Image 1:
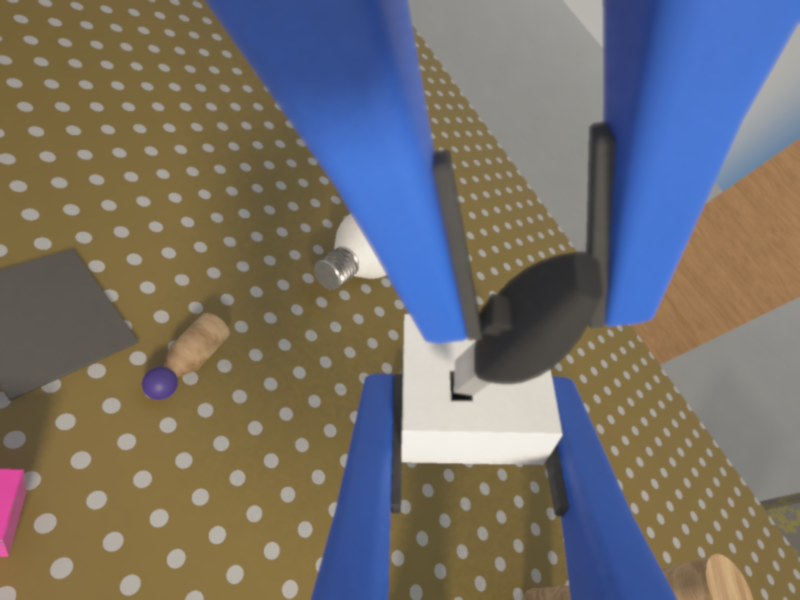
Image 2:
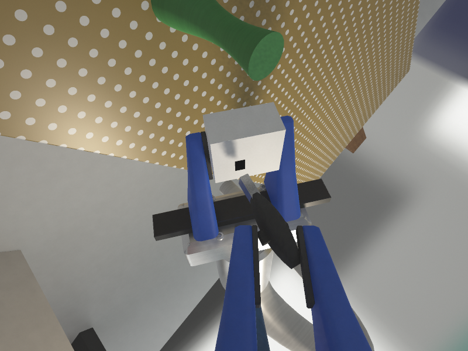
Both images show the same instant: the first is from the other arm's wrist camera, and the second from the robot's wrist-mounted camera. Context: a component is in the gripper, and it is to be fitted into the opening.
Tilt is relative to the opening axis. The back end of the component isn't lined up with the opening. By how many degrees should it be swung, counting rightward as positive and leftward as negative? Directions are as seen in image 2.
-14°

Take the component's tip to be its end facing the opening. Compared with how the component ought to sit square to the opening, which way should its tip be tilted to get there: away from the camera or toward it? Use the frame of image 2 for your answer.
Away from the camera

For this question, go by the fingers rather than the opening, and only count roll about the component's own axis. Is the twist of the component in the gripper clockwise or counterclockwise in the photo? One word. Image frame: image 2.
clockwise

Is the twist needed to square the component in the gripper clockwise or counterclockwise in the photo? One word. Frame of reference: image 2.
counterclockwise

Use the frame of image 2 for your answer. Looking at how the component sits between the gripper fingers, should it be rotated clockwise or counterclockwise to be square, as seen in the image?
Counterclockwise

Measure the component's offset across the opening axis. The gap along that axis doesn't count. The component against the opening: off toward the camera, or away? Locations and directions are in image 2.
away

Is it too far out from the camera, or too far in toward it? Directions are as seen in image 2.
Too far out from the camera, 1.5 mm.
